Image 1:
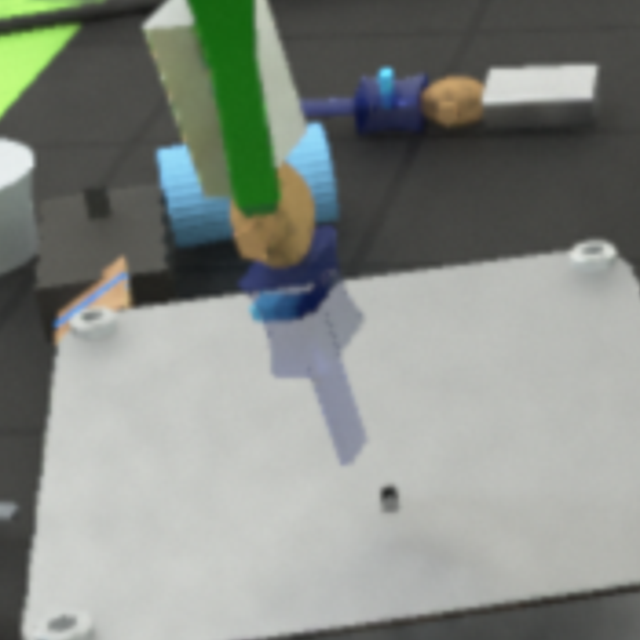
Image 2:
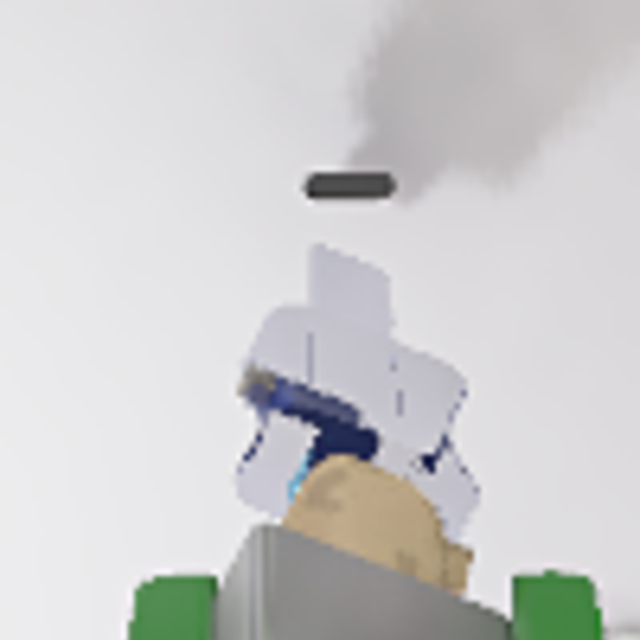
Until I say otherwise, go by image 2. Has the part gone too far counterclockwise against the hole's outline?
No
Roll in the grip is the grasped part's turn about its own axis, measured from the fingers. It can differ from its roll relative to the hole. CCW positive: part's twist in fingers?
-26°
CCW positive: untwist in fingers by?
+26°
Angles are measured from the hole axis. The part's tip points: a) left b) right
a
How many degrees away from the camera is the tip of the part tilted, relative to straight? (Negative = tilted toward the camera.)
-8°
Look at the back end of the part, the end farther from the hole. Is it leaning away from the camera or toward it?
Away
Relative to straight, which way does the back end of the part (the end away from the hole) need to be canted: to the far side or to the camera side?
Camera side
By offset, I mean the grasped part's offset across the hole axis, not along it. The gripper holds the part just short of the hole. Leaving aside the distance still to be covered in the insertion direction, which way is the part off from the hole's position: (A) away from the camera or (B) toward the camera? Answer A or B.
A
